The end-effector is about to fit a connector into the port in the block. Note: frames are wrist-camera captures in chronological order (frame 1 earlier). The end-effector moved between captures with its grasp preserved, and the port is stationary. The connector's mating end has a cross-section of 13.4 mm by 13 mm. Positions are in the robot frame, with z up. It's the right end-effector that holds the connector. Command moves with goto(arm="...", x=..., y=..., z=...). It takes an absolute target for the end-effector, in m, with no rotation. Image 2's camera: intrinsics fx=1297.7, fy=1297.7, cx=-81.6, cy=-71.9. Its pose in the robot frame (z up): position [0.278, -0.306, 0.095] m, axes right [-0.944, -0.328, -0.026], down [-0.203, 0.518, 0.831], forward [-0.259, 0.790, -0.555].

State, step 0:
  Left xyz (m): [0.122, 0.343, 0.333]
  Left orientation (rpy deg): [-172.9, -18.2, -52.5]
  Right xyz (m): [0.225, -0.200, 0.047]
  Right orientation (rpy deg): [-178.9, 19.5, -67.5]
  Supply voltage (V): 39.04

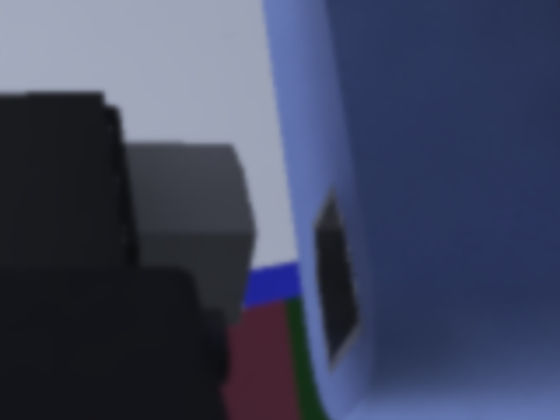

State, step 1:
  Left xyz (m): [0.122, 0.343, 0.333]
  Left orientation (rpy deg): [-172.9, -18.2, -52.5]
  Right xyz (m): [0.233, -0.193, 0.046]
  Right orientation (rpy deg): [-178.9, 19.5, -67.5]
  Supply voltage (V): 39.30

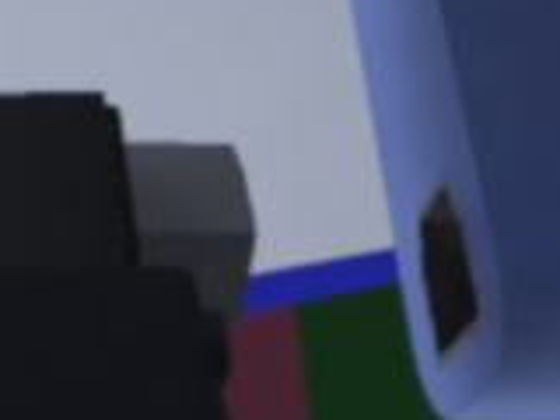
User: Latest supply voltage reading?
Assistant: 39.30 V

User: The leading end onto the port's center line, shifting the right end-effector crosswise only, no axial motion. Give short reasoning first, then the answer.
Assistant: Now at [0.233, -0.193, 0.046]
Move by [-0.002, 0.005, 0.002]
x: 0.233 - 0.002 = 0.231
y: -0.193 + 0.005 = -0.188
z: 0.046 + 0.002 = 0.048
Answer: goto(arm="right", x=0.231, y=-0.188, z=0.048)

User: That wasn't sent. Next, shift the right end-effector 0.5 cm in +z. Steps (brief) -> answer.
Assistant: Now at [0.233, -0.193, 0.046]
Move by [0.000, 0.000, 0.005]
x: 0.233 + 0.000 = 0.233
y: -0.193 + 0.000 = -0.193
z: 0.046 + 0.005 = 0.051
Answer: goto(arm="right", x=0.233, y=-0.193, z=0.051)
